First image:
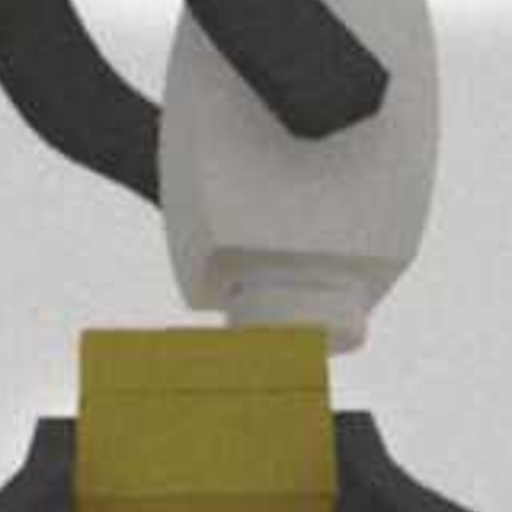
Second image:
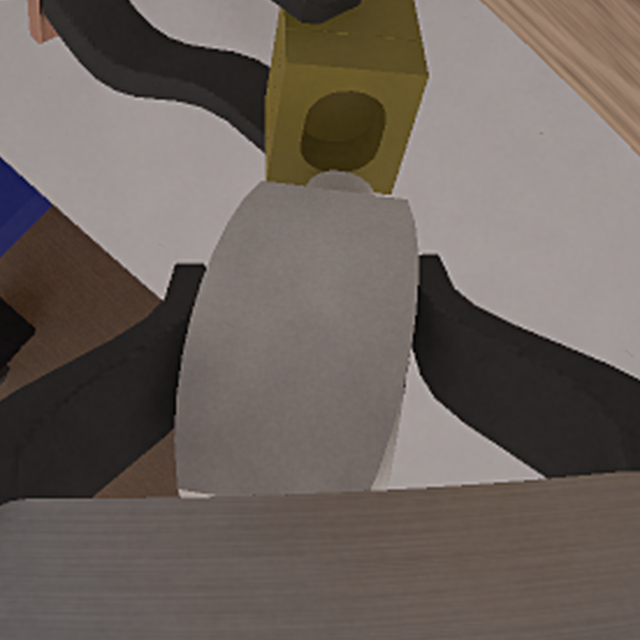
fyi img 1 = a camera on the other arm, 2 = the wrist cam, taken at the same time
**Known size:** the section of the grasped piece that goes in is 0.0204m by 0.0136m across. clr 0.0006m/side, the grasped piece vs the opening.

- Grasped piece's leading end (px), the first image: (297, 342)
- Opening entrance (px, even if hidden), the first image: (202, 374)
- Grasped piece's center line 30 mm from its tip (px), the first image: (292, 152)
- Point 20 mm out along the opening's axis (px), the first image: (199, 255)
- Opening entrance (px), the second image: (342, 133)
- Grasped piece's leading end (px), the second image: (340, 205)
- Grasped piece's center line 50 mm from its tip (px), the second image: (291, 439)
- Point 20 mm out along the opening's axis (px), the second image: (350, 217)
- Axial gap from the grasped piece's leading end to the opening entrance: 5.8 mm
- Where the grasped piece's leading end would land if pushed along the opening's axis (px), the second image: (338, 183)
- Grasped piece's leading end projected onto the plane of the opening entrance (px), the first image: (299, 377)
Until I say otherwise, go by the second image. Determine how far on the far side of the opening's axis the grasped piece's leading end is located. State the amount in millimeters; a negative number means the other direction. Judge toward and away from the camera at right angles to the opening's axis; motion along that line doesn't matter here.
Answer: 13.5
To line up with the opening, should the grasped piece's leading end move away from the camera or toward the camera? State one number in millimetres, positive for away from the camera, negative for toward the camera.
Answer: -13.5
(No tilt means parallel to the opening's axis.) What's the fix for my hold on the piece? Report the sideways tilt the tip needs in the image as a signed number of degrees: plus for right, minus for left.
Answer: -12°
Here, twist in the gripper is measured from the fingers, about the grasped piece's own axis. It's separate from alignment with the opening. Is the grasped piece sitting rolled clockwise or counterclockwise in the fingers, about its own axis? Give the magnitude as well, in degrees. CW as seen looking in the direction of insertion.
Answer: 0°
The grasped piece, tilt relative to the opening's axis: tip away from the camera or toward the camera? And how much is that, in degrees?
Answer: Away, 1°
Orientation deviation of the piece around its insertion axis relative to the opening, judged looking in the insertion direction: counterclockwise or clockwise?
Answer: counterclockwise
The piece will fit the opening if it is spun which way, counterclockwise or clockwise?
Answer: clockwise
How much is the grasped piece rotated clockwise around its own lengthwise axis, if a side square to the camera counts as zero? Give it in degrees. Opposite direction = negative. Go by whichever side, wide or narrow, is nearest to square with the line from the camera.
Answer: -7
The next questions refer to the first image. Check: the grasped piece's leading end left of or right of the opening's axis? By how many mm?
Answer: Right, 13.4 mm
